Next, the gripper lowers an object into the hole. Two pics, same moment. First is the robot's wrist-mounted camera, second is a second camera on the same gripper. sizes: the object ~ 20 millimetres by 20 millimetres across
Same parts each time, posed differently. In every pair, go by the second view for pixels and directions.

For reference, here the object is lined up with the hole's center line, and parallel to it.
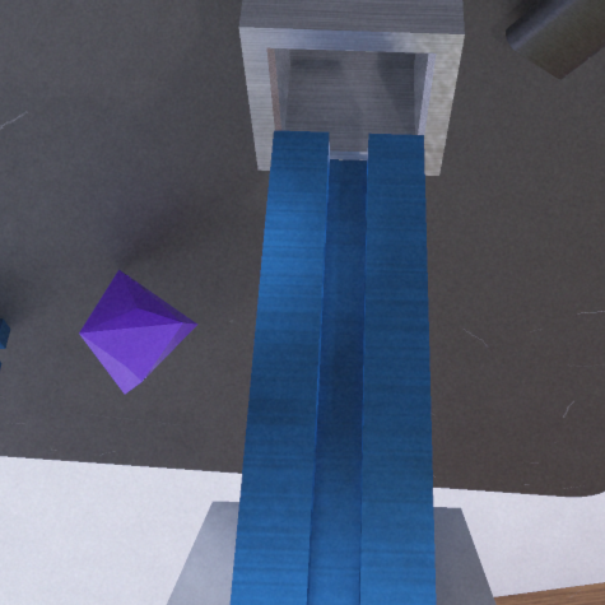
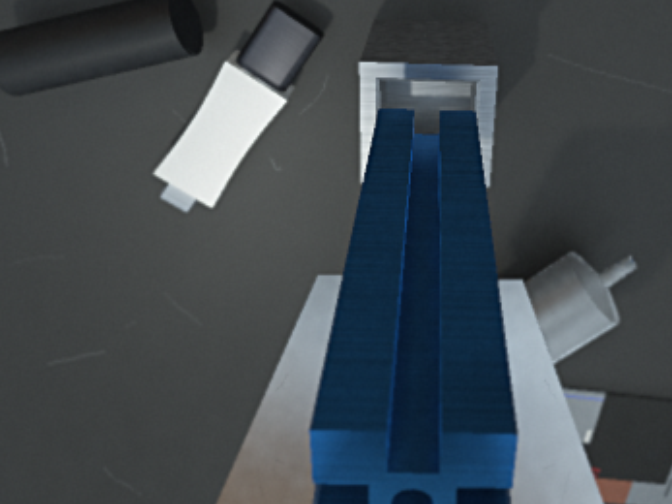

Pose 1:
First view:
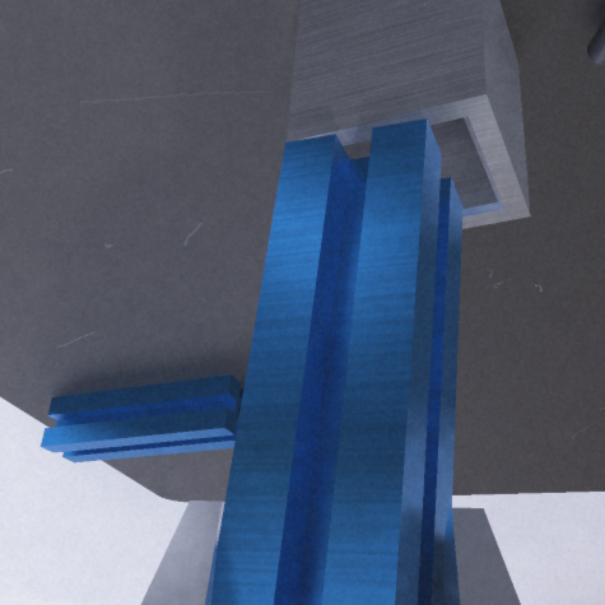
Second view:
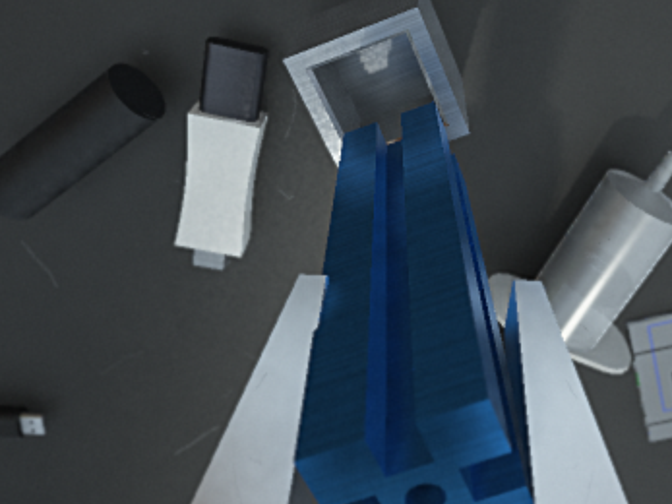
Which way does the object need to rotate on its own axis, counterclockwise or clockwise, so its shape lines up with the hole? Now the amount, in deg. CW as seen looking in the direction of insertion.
counterclockwise, 2°
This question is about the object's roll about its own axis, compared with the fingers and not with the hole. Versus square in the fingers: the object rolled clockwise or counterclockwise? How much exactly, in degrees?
counterclockwise, 21°
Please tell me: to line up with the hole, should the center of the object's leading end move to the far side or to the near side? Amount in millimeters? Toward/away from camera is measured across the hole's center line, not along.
near side, 10.0 mm
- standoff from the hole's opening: 7.5 mm
